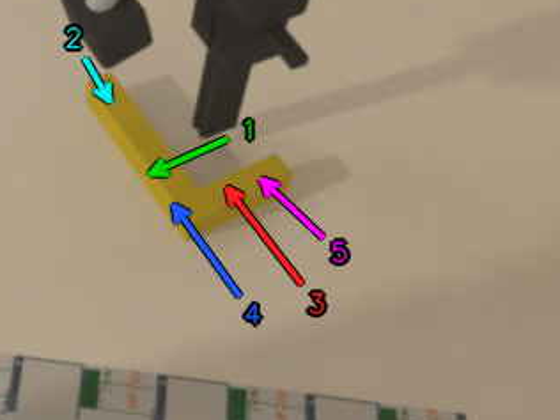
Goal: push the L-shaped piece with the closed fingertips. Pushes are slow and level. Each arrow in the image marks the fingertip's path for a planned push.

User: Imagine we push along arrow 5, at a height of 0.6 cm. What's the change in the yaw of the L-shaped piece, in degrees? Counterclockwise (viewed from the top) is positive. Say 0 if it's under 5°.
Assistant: 8
